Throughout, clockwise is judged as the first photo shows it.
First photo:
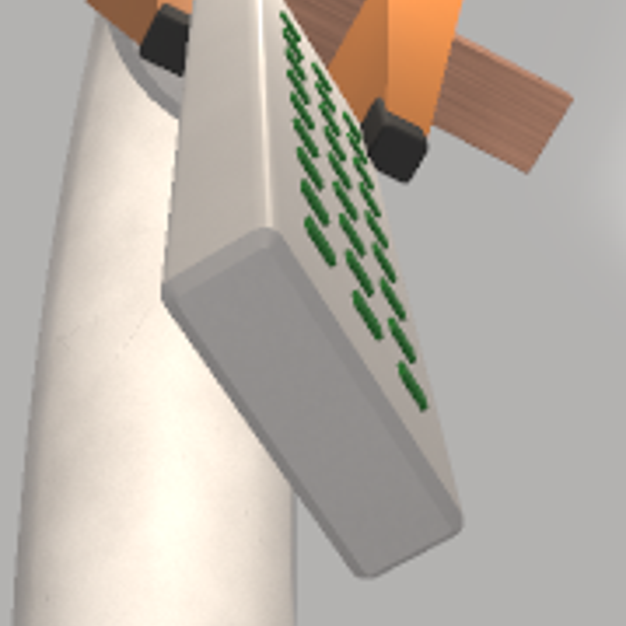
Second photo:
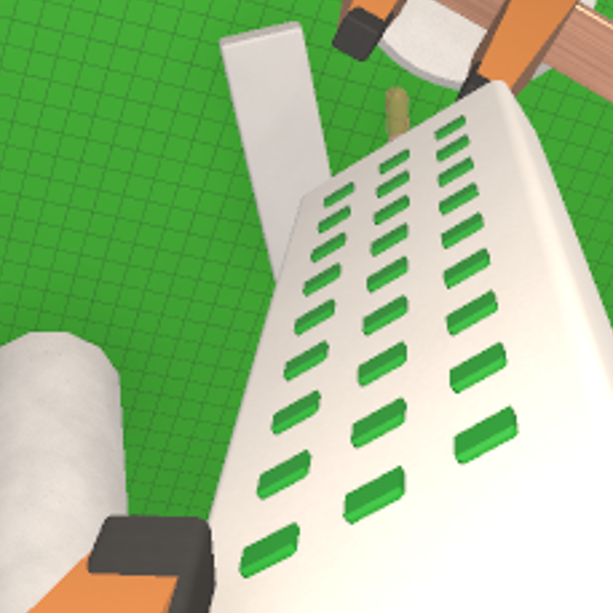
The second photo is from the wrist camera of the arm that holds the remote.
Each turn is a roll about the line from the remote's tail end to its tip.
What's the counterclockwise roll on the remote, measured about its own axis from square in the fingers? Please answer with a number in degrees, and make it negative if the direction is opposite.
-32
